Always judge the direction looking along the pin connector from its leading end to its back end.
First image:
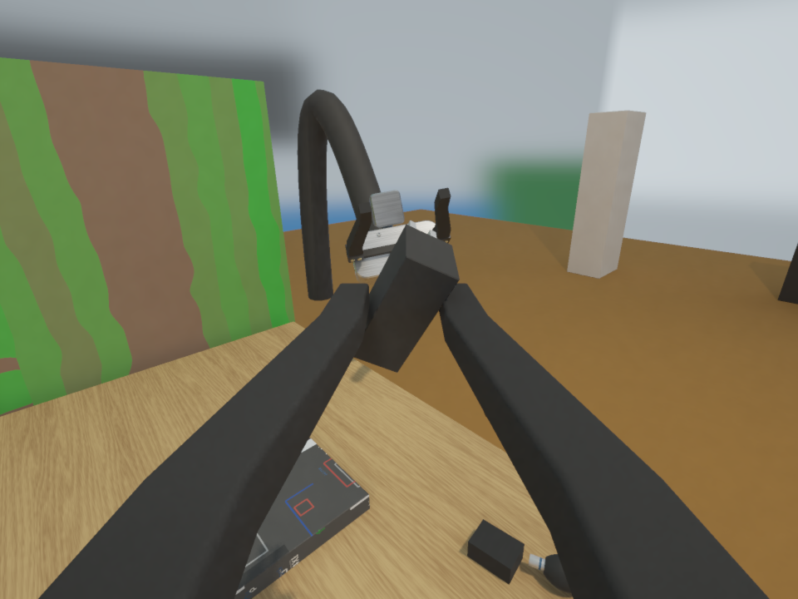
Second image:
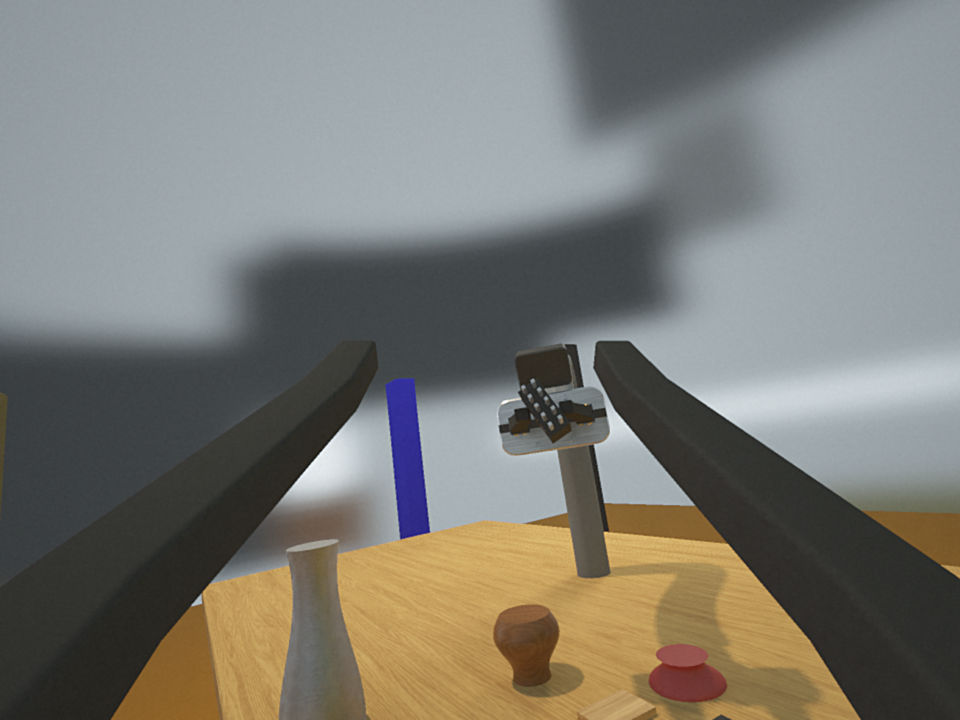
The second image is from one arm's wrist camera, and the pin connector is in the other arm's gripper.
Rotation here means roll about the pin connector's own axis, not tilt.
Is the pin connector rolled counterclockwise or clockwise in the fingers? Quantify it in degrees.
26° counterclockwise

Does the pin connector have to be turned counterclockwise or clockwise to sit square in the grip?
clockwise
